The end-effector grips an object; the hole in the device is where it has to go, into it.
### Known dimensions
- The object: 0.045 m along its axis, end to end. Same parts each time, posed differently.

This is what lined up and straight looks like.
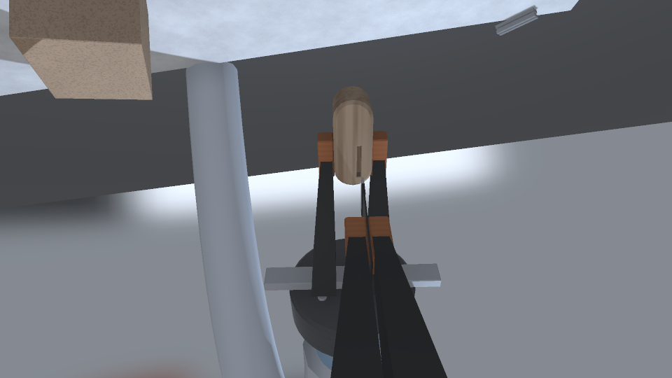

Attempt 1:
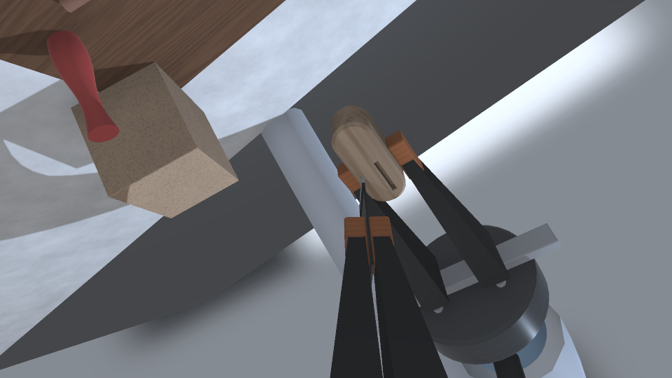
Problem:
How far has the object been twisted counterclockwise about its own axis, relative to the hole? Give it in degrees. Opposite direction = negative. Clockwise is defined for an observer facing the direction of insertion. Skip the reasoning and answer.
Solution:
-35.5

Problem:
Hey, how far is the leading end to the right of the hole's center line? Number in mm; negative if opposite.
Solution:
-10

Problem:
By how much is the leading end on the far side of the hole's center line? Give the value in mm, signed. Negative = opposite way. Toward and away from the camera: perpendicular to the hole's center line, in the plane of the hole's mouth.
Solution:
1

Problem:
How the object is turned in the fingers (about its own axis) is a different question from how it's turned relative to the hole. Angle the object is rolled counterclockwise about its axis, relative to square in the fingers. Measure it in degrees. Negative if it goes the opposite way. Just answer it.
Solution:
-2.9

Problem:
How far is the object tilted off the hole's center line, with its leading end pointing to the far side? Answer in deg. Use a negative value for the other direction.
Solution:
-0.6
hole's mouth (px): (385, 176)
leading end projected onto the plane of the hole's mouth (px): (360, 181)
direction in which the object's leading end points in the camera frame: [-0.01, -0.59, 0.81]

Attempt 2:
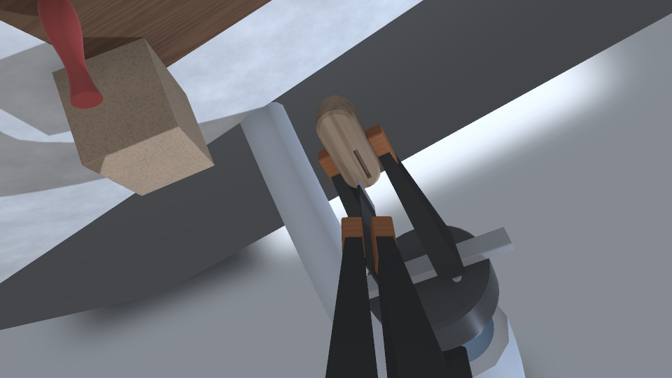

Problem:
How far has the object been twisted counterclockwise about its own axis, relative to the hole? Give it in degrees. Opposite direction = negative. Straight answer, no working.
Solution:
0.0

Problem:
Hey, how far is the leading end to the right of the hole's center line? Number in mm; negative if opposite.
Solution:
0

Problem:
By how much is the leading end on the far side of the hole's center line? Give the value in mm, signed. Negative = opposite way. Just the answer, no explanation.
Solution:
0

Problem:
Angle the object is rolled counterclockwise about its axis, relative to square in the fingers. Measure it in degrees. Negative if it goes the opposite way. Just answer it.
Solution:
25.5

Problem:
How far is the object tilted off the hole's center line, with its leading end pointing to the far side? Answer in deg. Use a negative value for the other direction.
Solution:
0.0
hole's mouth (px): (362, 164)
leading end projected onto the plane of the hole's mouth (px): (362, 164)
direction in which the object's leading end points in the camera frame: [-0.01, -0.57, 0.82]

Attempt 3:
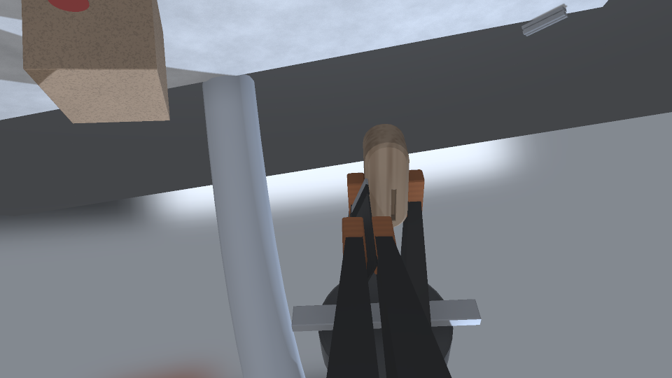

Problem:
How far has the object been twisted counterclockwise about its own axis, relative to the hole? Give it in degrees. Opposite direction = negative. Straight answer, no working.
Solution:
-23.7

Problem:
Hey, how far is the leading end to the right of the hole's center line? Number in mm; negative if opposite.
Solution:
-13

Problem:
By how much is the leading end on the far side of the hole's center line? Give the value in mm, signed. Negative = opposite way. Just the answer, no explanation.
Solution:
-8

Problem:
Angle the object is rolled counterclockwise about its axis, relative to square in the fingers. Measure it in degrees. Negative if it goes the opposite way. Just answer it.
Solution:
-21.1

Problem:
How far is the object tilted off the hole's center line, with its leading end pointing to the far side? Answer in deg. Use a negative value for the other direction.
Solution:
0.4
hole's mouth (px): (393, 205)
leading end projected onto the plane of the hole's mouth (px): (359, 192)
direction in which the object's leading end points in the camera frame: [-0.01, -0.57, 0.82]

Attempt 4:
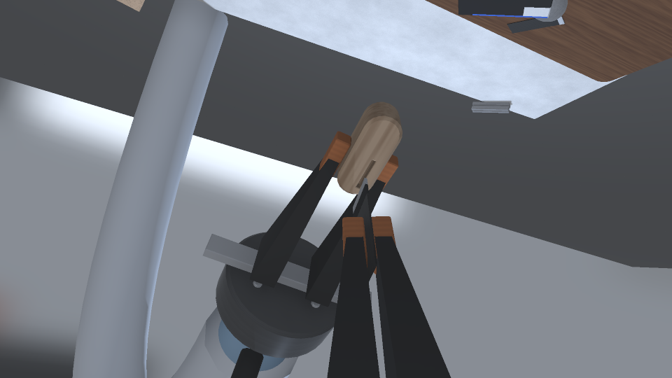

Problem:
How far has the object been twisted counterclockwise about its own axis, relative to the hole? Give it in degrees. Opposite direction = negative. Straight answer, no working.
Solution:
8.5

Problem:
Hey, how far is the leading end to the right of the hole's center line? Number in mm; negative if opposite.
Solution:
-3

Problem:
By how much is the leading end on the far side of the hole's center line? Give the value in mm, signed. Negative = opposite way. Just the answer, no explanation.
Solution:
-5

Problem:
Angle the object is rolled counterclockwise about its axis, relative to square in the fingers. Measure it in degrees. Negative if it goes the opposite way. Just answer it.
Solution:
-17.8

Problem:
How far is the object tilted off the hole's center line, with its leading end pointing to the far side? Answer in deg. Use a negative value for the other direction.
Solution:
-1.4
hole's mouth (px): (365, 174)
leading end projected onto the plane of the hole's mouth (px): (359, 164)
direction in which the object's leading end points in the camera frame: [-0.01, -0.57, 0.82]
